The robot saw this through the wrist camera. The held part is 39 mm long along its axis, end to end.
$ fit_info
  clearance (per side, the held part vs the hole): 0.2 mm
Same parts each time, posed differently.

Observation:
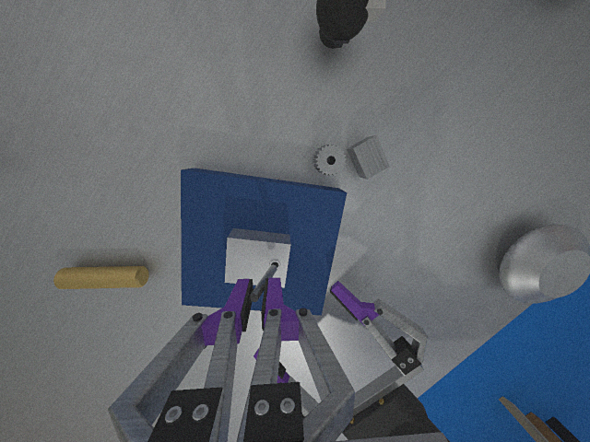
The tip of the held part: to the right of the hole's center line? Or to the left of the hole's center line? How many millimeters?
0.9 mm left
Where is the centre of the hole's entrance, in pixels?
x=274, y=265

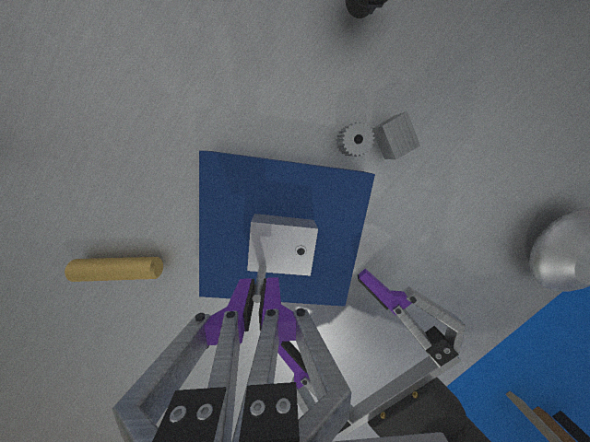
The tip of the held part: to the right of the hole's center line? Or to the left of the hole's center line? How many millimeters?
29.9 mm left
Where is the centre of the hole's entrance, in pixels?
x=300, y=251

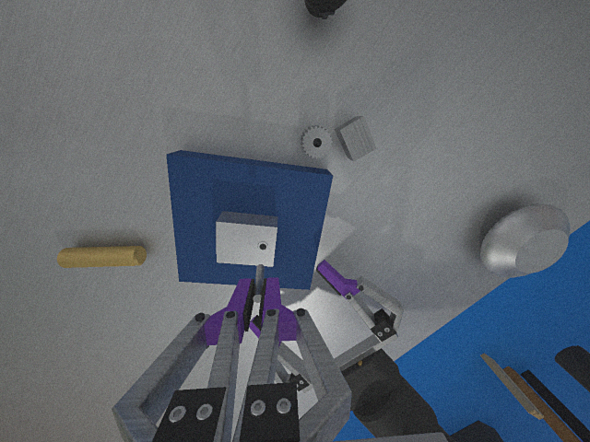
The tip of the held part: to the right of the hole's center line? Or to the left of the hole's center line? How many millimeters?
0.6 mm right
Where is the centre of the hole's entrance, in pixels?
x=262, y=246

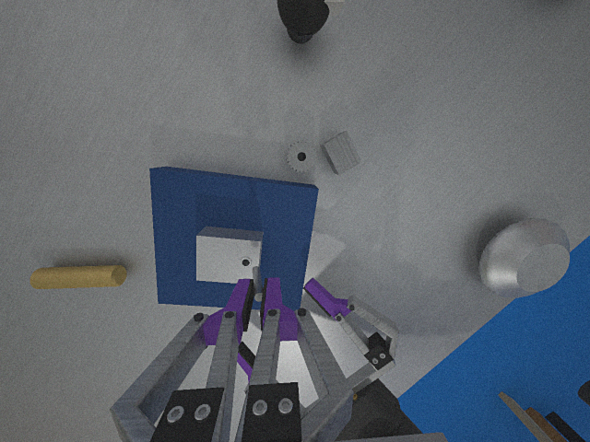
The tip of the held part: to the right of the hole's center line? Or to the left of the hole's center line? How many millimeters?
9.4 mm right
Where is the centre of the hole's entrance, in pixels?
x=245, y=262

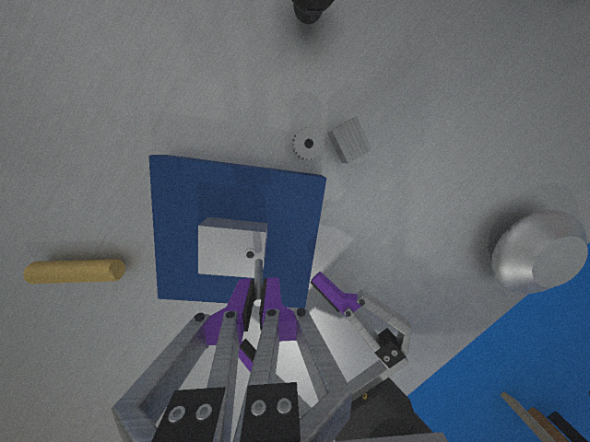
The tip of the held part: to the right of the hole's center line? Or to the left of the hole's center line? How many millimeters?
7.8 mm right
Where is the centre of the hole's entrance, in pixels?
x=250, y=254
